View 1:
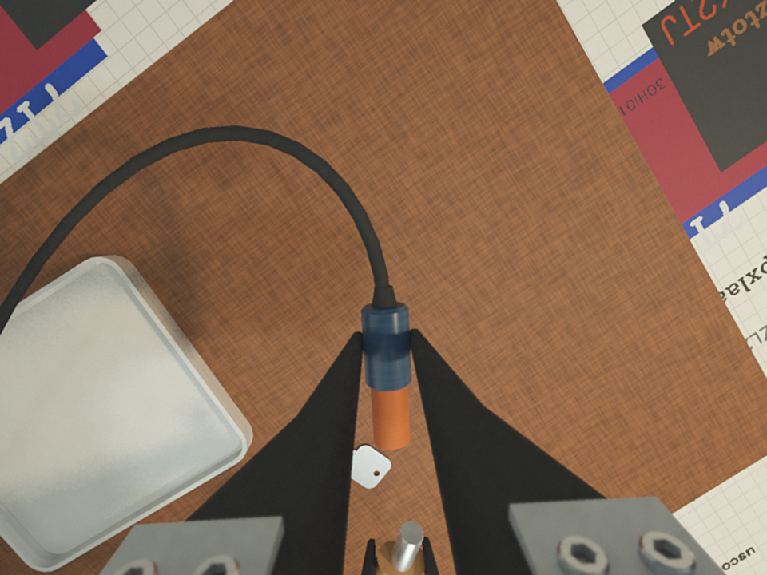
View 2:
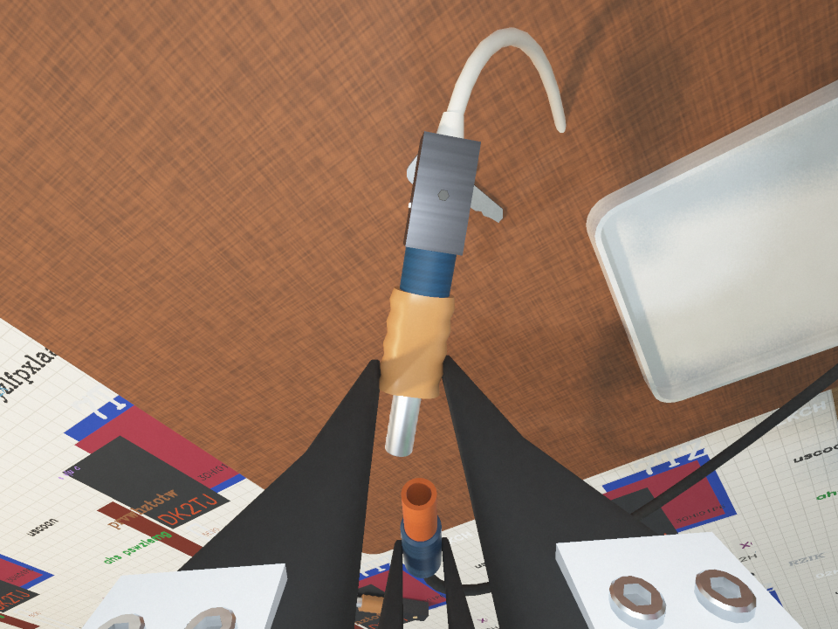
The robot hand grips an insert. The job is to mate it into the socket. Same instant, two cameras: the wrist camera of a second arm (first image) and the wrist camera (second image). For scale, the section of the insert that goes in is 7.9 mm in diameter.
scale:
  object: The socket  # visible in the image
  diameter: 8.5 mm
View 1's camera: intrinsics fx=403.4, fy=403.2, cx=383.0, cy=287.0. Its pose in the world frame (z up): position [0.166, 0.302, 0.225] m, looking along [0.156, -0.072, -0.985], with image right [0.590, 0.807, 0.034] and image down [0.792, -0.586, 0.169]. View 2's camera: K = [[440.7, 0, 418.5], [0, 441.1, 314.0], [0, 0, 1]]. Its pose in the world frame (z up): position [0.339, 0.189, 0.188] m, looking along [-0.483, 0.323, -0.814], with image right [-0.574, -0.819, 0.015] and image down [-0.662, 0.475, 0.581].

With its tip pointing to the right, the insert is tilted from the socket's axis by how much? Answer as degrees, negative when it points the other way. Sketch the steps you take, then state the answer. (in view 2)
Tip at (398, 449)
50 mm back along its center line: (426, 276)
If it were straight, that would be at (384, 304)
The difference has a component of 46.2 px to the right
At about 4.17 px/mm, that's 46.2 / 4.17 = 11.1 mm
Its rear end leans asin(11.1 / 50) = 13° that way, so its tip points to the left
Final answer: -13
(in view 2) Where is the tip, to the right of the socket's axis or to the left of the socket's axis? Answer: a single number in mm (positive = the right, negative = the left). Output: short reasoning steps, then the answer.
Tip at (398, 449), socket at (418, 493)
Gap along the axis ≈ 30.5 mm
Pushed straight in, it lands at (404, 509)
Its miss has a component of 15.9 px to the left
Scale that way ≈ 3.04 px/mm
Offset = 15.9 / 3.04 = 5.2 mm
Final answer: -5.2
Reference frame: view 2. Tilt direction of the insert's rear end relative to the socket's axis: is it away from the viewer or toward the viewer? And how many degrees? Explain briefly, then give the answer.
If it were straight, the insert would be seen about 37° from end-on
It's seen about 61° from end-on
Its rear end leans 61 - 37 = 24° away from the viewer, so its tip points toward the viewer
Final answer: 24 degrees away
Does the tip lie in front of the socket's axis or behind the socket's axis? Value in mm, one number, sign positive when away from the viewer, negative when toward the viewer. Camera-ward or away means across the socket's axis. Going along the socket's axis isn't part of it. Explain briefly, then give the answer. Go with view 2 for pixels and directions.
View 2: tip at (398, 449), socket at (418, 493)
View 1: tip at (412, 532), socket at (391, 439)
Let g be the gap along the axis, d the offset away from view 2's camera, and s the offset to the right in view 2
s ≈ -5.2 mm
In view 2 it looks 11.9 mm out along the axis: 0.53 g + 0.85 d + 0.03 s = 11.9
In view 1 it looks 29.0 mm out along the axis: 0.86 g - 0.5 d - 0.02 s = 29.0
Solving: g = 30.7 mm, d = -5.0 mm
Final answer: -5.0
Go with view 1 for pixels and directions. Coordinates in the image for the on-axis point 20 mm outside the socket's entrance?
(394, 494)
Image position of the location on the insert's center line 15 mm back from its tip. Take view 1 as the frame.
(403, 554)
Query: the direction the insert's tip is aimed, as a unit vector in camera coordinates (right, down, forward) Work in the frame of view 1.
[0.16, -0.83, -0.54]
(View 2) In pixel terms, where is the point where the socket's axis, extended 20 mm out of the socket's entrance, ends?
(416, 456)
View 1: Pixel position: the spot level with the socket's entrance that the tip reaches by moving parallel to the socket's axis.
(408, 447)
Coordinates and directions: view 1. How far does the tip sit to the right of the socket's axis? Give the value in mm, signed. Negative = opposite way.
5.1
